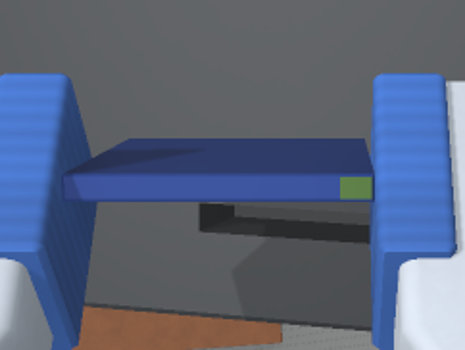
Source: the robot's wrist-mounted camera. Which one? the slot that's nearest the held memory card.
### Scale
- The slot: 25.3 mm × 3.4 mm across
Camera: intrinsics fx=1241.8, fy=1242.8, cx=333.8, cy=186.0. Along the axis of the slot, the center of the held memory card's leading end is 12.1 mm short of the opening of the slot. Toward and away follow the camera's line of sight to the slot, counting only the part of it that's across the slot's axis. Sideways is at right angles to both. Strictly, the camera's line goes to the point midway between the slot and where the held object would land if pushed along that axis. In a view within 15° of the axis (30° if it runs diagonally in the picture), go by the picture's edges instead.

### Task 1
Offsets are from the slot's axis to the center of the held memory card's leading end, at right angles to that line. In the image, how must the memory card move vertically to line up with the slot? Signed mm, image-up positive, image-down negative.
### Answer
-9.9 mm
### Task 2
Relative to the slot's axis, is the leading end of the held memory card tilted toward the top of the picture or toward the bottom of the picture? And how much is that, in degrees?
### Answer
Up, 6°
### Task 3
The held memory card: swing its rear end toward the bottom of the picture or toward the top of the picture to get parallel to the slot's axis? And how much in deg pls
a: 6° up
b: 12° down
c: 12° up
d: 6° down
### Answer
a
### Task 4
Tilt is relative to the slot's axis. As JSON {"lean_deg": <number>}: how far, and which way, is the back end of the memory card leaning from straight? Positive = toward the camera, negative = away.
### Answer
{"lean_deg": 13}
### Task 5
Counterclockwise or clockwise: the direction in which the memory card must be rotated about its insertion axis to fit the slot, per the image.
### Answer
clockwise
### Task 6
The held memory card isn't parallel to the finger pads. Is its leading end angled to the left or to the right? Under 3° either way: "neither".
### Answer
neither
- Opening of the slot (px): (305, 224)
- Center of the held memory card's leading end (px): (247, 148)
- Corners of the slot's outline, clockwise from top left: (199, 202), (417, 216), (416, 247), (198, 231)
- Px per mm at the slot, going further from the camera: 8.5
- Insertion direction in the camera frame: [0.24, -0.12, 0.96]
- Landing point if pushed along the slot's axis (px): (280, 139)
